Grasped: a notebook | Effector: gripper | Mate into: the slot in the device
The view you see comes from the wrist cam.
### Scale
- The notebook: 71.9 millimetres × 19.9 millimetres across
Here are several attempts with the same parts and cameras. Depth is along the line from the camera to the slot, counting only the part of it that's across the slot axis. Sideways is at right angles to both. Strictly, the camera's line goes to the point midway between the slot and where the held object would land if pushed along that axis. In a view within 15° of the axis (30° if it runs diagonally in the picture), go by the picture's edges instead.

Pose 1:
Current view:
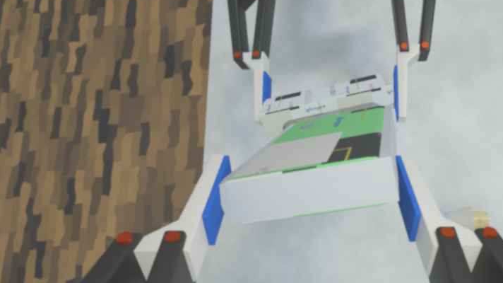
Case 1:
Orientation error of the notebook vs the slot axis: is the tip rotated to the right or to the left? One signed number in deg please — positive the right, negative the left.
10
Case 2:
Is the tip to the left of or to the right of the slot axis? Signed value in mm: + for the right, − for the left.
5.8
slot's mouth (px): (333, 125)

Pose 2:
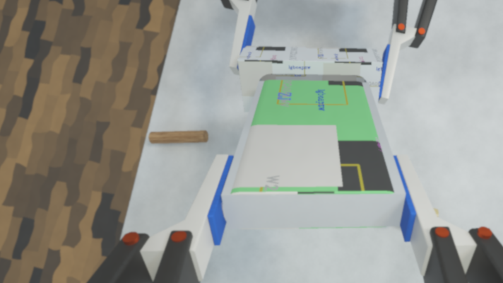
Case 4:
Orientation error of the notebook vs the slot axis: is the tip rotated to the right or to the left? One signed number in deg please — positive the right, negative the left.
0
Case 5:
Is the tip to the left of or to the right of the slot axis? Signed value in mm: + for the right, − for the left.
0.0
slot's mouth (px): (313, 90)

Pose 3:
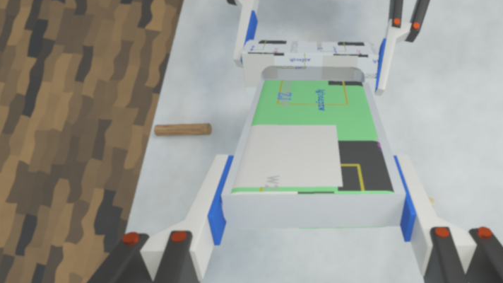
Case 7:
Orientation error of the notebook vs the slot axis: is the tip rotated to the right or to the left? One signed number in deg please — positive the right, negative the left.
0
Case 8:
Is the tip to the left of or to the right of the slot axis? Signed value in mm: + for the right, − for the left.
0.2
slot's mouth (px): (313, 81)

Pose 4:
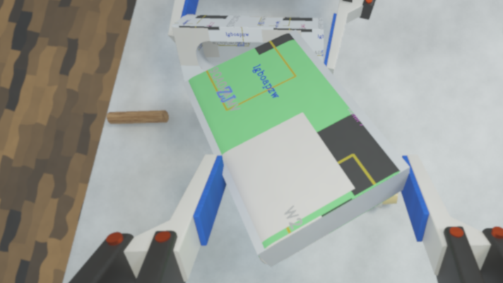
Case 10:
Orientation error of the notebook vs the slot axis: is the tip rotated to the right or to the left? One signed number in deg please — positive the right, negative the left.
-31
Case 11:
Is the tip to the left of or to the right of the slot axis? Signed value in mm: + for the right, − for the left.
-3.0
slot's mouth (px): (254, 59)

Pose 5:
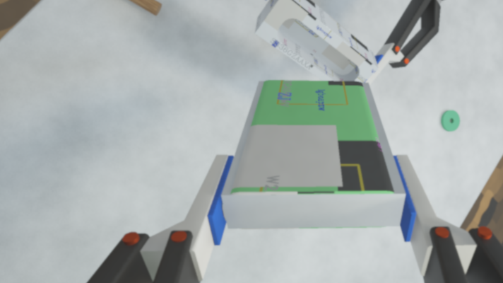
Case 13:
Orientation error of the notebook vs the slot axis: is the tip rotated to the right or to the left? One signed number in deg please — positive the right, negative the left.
2
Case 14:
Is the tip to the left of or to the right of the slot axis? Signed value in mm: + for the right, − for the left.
-8.1
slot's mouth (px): (320, 54)

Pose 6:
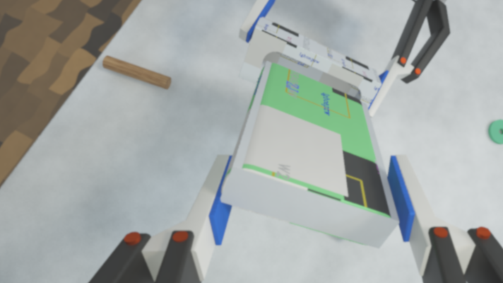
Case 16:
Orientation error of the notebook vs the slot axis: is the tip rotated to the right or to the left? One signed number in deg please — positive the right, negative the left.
0
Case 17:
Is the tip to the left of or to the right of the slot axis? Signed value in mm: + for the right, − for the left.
0.1
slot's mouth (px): (312, 83)

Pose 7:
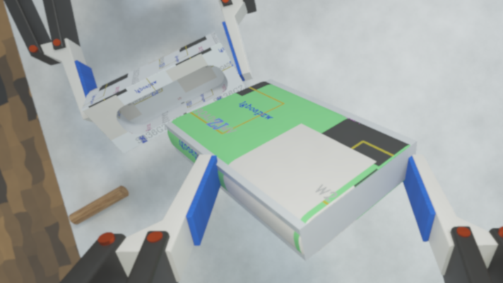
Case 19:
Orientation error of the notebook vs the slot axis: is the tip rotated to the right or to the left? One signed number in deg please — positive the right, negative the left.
-22
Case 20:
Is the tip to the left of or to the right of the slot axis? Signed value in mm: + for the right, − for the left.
28.2
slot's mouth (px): (174, 100)

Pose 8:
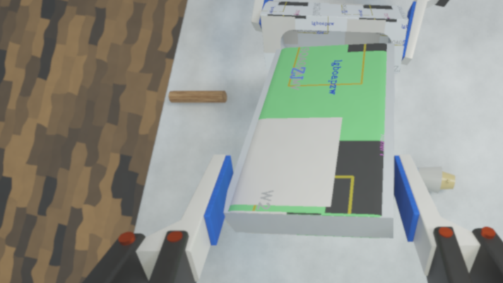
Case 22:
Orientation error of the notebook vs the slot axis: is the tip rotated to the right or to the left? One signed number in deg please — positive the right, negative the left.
7
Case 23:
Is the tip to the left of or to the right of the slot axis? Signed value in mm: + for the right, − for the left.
-1.0
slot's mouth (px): (336, 47)
